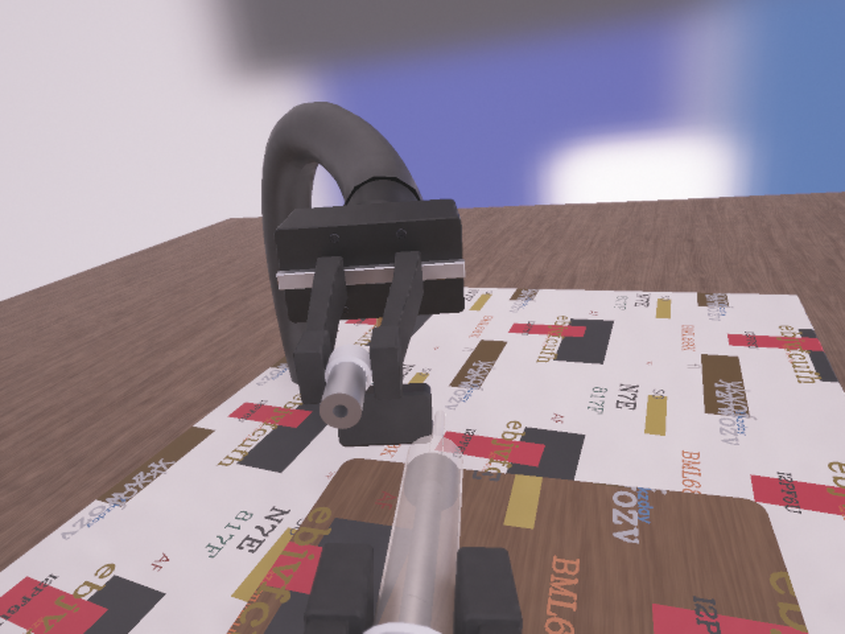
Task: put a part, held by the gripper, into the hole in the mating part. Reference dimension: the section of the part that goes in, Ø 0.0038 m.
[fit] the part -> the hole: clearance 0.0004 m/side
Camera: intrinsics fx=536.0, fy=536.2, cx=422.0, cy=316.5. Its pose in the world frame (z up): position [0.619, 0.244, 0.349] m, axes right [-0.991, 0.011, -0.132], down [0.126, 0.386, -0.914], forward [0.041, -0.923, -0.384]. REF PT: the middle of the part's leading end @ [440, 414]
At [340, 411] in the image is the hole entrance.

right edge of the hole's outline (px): [348, 411]
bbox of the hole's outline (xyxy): [332, 404, 348, 417]
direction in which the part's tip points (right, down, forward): [0.10, -0.39, 0.92]
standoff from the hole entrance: 0.000 m
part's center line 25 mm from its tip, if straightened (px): [444, 469]
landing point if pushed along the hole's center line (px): [440, 413]
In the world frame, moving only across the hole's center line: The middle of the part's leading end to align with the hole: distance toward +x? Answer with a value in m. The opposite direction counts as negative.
0.030
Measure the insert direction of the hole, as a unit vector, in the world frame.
[0.00, -1.00, 0.02]
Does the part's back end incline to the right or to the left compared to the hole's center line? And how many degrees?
left, 6.4°
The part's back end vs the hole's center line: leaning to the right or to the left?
left
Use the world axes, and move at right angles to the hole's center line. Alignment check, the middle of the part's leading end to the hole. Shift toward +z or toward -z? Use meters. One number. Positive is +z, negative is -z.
0.005
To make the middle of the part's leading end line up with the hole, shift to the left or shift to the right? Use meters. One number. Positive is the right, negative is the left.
-0.030
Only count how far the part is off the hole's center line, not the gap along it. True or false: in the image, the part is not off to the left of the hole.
True
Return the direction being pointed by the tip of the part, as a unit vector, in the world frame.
[-0.11, -0.99, -0.01]
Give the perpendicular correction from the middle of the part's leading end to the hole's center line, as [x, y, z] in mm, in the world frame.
[29.6, 0.1, 5.0]
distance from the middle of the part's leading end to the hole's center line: 0.030 m
